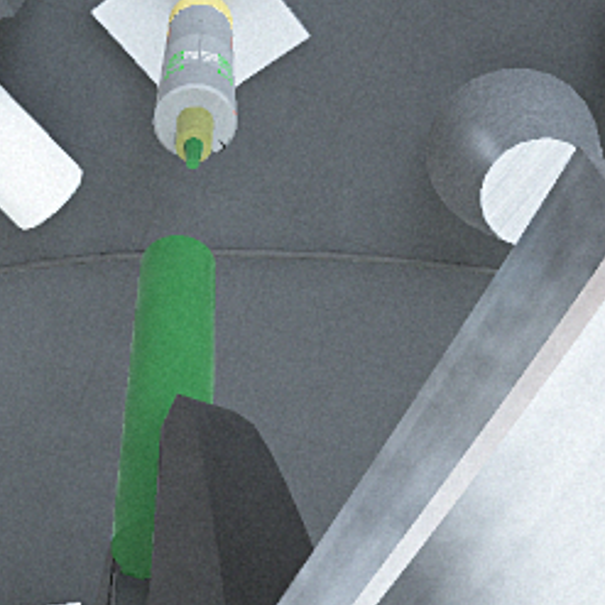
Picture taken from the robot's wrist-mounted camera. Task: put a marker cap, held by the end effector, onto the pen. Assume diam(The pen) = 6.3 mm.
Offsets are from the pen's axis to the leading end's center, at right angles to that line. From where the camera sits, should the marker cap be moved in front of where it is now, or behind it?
in front

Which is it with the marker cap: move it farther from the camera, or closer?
Move it closer to the camera, 4.5 mm.

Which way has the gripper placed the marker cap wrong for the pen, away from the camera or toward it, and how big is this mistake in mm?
Away from the camera, 4.5 mm.

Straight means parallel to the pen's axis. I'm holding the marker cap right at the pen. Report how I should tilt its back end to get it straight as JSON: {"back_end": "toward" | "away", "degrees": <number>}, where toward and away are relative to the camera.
{"back_end": "toward", "degrees": 6}

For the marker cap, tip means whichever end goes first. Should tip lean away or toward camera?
away

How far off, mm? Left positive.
1.2 mm

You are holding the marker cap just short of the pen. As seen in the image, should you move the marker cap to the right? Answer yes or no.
Yes

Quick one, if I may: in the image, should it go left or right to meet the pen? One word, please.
right
